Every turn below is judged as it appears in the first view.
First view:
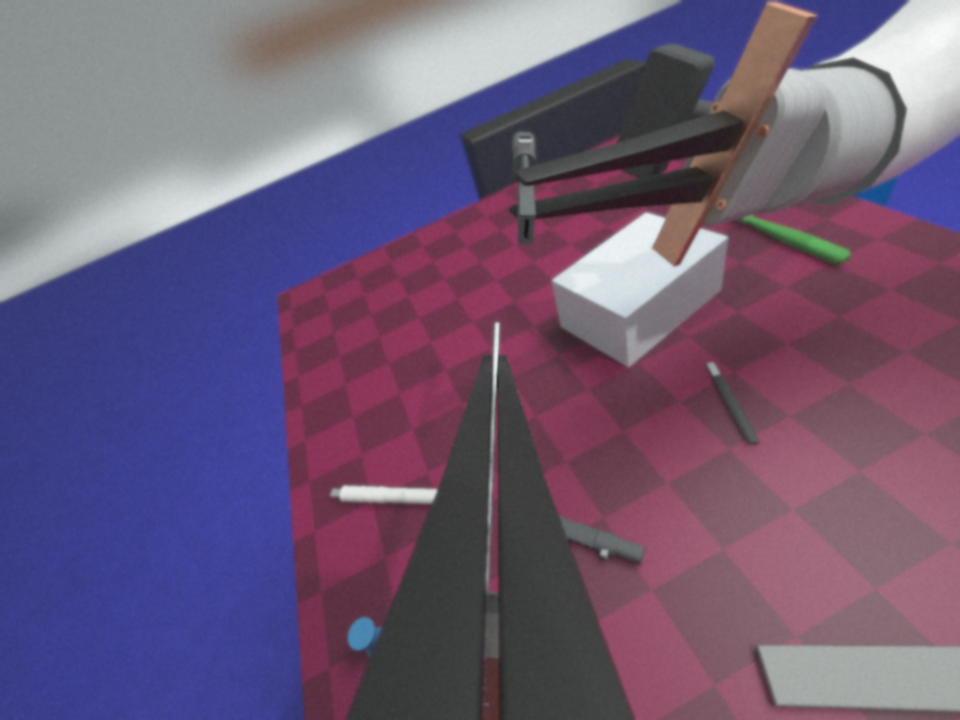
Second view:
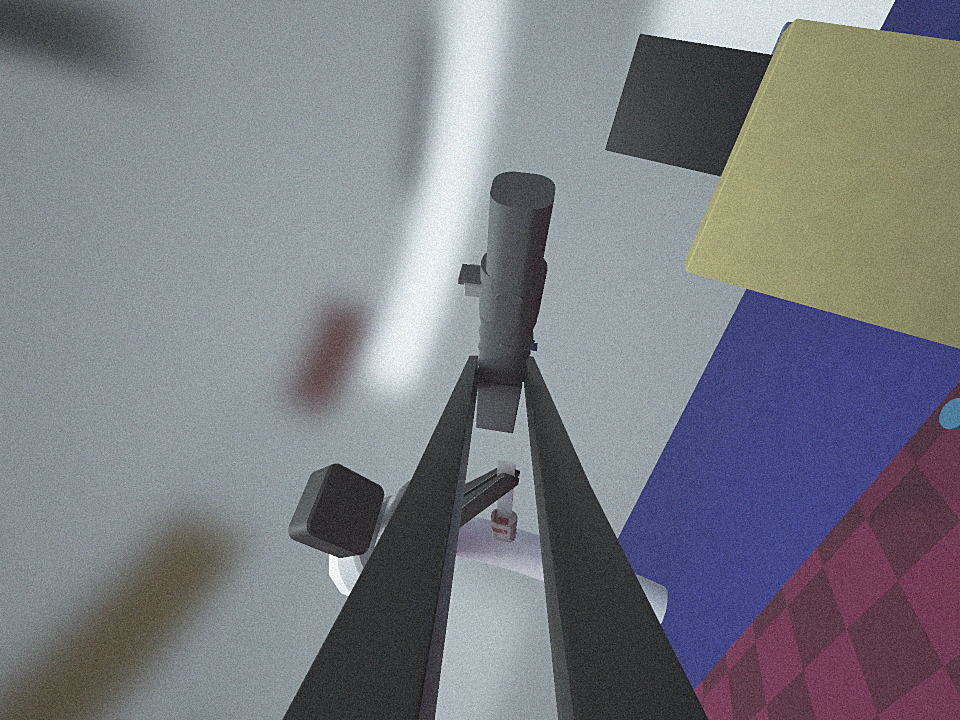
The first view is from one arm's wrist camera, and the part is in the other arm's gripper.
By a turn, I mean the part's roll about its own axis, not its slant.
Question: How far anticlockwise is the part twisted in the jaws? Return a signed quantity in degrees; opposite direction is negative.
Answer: +7
